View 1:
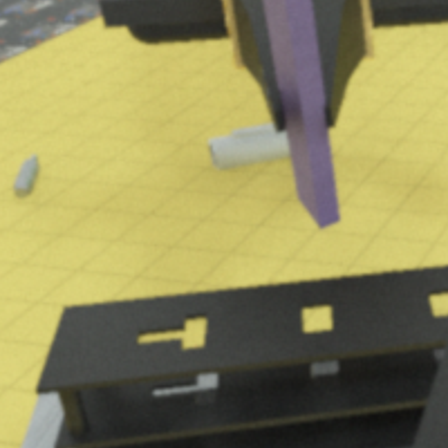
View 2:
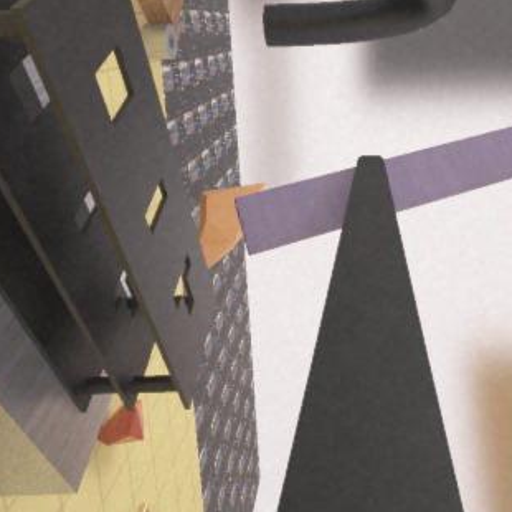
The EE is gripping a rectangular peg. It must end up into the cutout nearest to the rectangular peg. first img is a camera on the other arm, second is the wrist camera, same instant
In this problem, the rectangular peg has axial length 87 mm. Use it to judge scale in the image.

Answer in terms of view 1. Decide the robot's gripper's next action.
Tilt the rectangular peg's back end 21° farther from the camera, pivoting on its tip. Twist it 22° clockwise, as seen from its back end. Move the rectangular peg 4.3 mm left and 11.9 mm closer to the camera. Then slide it straight in.
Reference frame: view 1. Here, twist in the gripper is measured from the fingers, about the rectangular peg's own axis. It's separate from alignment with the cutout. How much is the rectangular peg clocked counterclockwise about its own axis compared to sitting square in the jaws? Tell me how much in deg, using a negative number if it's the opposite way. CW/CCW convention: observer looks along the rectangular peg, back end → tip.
+23
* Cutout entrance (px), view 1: (316, 316)
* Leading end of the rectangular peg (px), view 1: (319, 210)
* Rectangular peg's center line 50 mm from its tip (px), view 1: (295, 53)
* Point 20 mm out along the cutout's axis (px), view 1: (307, 248)
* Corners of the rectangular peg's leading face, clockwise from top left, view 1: (297, 199), (317, 191), (341, 222), (320, 230)
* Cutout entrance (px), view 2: (157, 205)
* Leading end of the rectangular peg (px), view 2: (241, 227)
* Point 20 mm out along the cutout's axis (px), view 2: (233, 204)
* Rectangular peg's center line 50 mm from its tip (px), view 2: (425, 176)
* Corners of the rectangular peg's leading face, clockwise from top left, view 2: (233, 197), (247, 248), (248, 256), (235, 207)
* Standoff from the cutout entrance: 24.6 mm
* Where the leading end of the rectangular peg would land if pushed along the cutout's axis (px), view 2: (138, 229)
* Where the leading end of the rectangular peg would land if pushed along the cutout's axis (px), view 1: (330, 292)
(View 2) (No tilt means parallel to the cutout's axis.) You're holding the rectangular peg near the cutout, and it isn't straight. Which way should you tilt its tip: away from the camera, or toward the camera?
away
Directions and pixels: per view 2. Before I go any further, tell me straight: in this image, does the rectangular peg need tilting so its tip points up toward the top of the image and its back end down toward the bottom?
Yes
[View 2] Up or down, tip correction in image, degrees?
Up 14°
